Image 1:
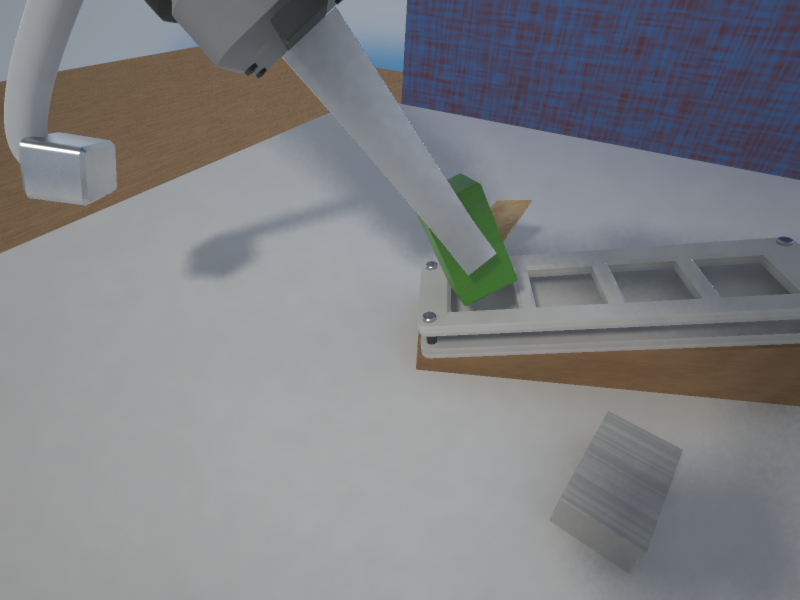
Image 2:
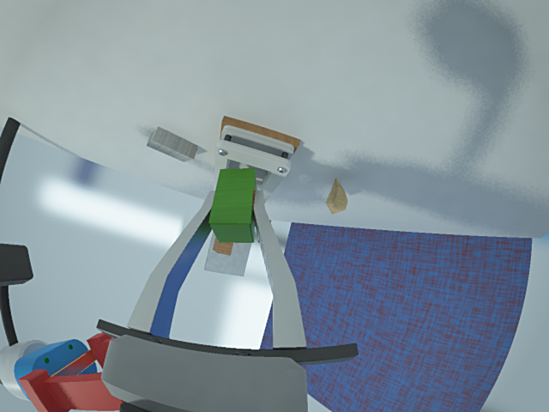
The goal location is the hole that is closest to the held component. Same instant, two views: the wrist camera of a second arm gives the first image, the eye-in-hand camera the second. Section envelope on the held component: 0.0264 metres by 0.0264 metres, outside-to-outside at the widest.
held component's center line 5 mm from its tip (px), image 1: [478, 275]
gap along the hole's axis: 5.8 mm
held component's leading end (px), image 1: [482, 283]
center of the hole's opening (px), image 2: [246, 174]
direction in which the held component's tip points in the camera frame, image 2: [0.00, -0.81, 0.59]
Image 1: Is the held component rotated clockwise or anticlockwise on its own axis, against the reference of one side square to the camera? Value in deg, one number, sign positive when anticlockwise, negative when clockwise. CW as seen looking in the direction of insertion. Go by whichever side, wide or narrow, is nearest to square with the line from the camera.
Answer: 9
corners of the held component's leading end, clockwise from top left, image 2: [221, 168], [253, 168], [256, 189], [227, 189]
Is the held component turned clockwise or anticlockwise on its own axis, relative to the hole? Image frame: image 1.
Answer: anticlockwise
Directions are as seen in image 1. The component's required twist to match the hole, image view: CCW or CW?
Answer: CW
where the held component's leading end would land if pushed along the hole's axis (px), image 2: [241, 173]
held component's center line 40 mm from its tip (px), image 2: [233, 222]
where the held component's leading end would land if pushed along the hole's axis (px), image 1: [482, 293]
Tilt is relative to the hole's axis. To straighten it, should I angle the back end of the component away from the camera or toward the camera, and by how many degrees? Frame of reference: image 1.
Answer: Toward the camera, 5 degrees
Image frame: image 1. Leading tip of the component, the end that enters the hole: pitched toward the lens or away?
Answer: Toward the lens
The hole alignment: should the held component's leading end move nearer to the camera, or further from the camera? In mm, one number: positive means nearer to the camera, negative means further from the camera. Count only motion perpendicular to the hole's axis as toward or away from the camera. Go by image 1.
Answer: -4.2
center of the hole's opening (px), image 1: [482, 288]
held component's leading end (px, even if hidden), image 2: [239, 179]
